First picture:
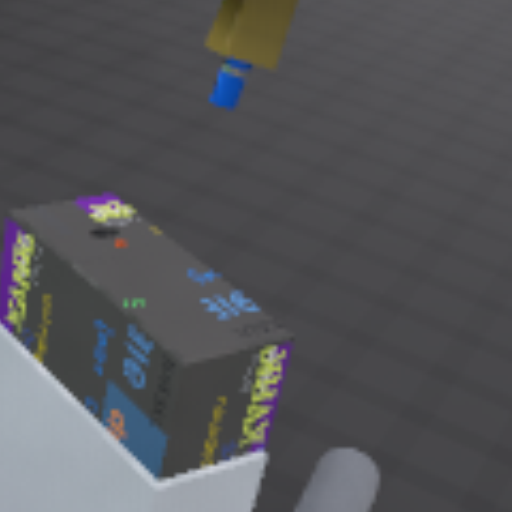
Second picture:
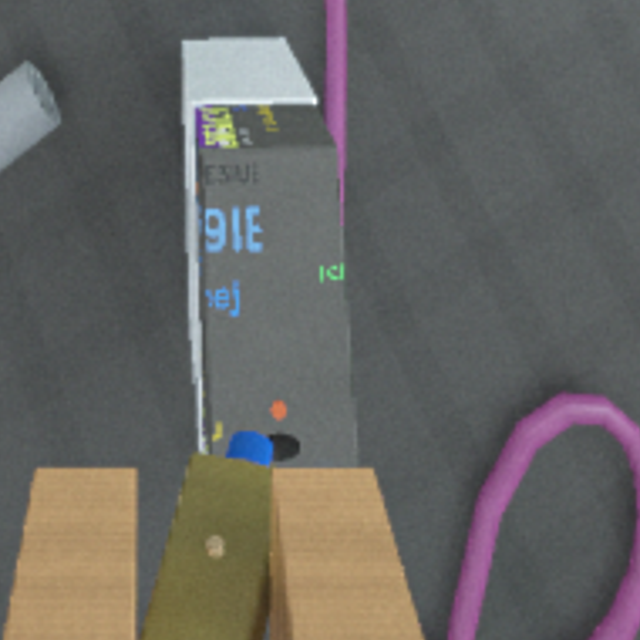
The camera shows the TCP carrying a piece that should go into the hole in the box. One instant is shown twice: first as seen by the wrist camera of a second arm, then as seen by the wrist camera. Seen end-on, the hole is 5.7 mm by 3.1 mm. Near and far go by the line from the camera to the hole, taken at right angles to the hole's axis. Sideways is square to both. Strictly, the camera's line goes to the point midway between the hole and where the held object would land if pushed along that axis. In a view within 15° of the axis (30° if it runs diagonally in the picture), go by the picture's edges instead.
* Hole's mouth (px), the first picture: [105, 232]
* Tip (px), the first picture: [222, 105]
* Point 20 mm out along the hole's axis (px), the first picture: [121, 118]
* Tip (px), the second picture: [251, 443]
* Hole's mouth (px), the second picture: [280, 447]
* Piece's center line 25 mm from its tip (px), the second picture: [205, 620]
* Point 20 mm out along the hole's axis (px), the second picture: [302, 559]
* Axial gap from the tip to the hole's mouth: 27.9 mm
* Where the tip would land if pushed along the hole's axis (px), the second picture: [231, 314]
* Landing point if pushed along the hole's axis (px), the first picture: [192, 271]
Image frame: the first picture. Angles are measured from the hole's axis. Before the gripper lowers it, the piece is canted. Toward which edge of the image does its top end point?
Right
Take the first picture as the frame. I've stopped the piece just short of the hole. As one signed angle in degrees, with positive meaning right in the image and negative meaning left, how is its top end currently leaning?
12°
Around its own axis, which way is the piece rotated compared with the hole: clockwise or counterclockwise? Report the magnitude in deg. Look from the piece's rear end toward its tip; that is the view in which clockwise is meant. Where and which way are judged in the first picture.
Clockwise, 1°
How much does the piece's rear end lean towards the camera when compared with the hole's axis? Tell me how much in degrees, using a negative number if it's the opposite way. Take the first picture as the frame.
-10
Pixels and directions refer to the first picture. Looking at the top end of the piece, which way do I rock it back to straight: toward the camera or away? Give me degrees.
Toward the camera, 10°
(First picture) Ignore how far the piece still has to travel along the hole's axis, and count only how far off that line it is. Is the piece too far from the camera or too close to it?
Too close to the camera, by 7.8 mm.
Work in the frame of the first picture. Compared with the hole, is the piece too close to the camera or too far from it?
Too close
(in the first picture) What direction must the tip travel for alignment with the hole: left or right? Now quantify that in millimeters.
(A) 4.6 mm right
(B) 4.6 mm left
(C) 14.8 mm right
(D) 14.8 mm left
D
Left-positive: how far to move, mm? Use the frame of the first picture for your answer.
14.8 mm
